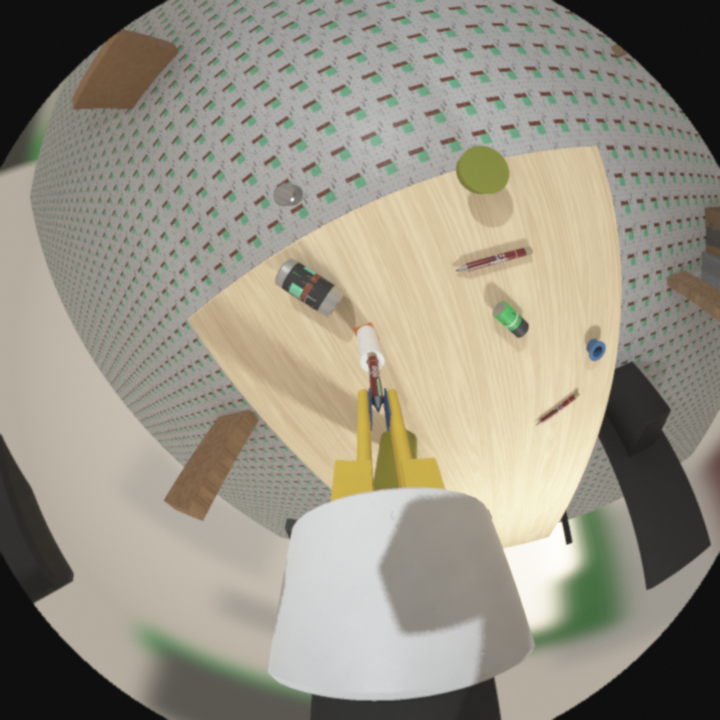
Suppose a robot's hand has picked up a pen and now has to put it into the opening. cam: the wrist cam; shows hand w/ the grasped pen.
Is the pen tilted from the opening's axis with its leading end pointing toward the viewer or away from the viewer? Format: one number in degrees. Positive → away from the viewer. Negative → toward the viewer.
5.5
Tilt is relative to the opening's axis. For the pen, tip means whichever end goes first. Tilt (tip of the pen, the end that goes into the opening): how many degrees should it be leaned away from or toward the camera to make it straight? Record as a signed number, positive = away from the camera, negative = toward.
-5.5°
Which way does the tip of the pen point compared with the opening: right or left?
Right
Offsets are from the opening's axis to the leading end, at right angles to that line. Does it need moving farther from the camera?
Yes.
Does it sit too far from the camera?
No.
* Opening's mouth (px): (372, 361)
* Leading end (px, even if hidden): (372, 356)
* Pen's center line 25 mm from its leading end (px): (373, 365)
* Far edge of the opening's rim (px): (373, 367)
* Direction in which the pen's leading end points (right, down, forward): [0.00, -0.40, 0.92]
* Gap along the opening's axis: 3.7 mm
